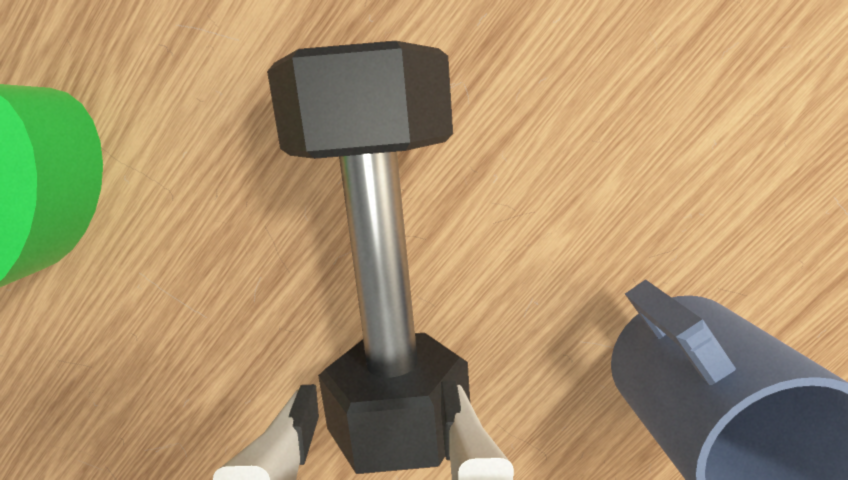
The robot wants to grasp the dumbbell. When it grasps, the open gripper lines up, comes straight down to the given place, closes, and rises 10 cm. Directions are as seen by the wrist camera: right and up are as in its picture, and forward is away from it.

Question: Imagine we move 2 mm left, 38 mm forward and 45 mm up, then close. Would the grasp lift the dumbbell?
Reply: No.

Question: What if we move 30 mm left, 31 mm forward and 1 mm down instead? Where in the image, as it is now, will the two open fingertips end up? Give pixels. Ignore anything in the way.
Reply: [260, 374] and [363, 371]

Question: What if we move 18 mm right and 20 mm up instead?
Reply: [370, 341] and [493, 338]
